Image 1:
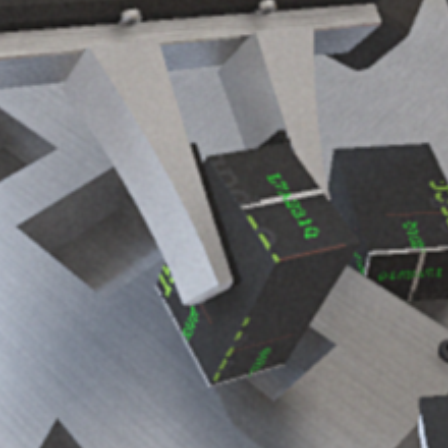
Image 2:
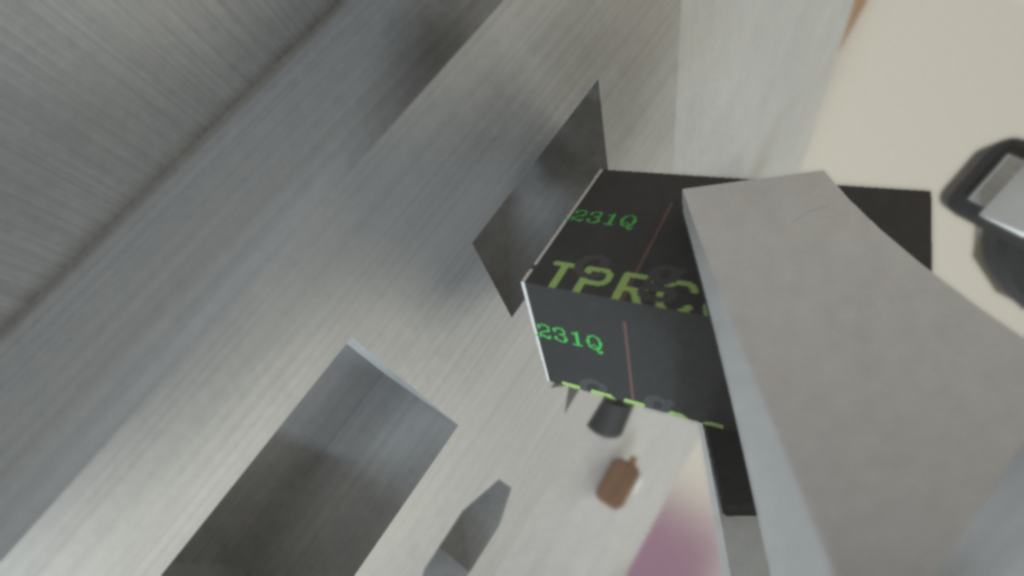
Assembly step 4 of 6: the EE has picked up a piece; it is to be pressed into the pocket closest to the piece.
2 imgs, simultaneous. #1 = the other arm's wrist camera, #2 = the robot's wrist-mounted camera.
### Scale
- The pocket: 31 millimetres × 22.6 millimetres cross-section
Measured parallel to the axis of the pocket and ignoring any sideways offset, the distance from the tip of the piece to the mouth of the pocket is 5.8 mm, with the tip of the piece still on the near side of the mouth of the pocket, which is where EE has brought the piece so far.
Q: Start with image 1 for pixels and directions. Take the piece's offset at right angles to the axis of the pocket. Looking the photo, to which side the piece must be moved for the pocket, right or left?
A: Right
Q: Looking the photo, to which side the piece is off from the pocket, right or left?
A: Left
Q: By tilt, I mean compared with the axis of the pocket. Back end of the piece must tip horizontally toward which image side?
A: Left
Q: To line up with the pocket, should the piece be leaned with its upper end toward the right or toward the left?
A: Its upper end should be leaned toward the left.
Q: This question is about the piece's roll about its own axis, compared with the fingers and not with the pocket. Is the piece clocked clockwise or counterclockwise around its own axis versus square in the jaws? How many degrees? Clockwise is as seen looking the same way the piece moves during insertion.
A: 0 deg
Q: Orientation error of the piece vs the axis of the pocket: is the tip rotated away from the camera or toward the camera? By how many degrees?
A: Away, 2 deg
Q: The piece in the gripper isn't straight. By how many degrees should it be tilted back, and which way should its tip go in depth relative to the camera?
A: 2°, tip toward the camera
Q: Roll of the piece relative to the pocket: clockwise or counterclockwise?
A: Clockwise
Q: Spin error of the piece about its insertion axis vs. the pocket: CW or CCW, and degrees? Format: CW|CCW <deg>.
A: CW 18
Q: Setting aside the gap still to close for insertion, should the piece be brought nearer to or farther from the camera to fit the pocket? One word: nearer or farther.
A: farther
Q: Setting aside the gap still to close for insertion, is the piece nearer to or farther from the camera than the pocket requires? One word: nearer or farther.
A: nearer
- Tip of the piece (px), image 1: (218, 325)
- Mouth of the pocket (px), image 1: (255, 334)
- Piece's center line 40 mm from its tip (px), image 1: (276, 211)
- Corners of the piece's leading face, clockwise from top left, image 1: (155, 287), (227, 270), (284, 365), (209, 387)
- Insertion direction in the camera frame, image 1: [0.03, 0.72, 0.69]
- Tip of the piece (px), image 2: (573, 271)
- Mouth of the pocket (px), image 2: (552, 206)
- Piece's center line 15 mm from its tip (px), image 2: (668, 287)
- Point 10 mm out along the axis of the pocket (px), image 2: (609, 230)
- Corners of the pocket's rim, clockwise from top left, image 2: (598, 78), (609, 179), (511, 317), (472, 242)
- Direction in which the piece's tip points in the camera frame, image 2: [-0.86, -0.17, 0.48]
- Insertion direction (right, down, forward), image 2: [-0.80, -0.42, 0.44]
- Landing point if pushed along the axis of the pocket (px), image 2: (543, 257)
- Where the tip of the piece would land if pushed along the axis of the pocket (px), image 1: (218, 341)
